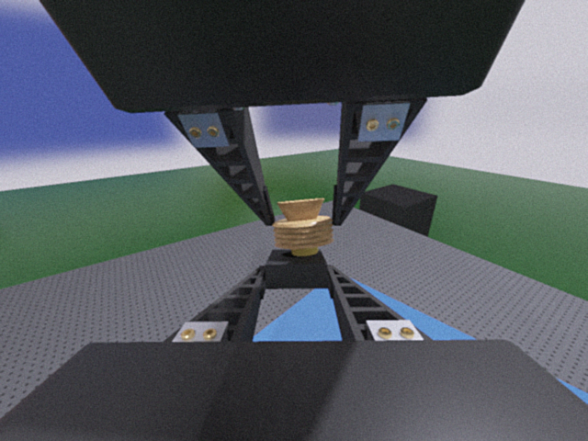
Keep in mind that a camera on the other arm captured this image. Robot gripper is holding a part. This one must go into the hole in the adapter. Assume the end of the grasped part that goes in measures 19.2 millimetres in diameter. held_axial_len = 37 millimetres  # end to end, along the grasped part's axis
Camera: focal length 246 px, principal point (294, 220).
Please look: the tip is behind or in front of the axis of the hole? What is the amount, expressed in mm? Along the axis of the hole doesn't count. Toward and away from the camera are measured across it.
Can't tell exactly from this view: probably between 4 mm in front and 10 mm behind. A closer look or another angle would help.
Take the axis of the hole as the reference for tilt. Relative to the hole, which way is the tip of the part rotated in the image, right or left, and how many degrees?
Right, 5 degrees
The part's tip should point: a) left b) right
a
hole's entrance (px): (294, 254)
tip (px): (305, 252)
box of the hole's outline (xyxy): [281, 251, 308, 257]
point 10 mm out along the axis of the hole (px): (294, 240)
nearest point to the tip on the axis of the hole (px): (294, 252)
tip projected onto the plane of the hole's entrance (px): (305, 254)
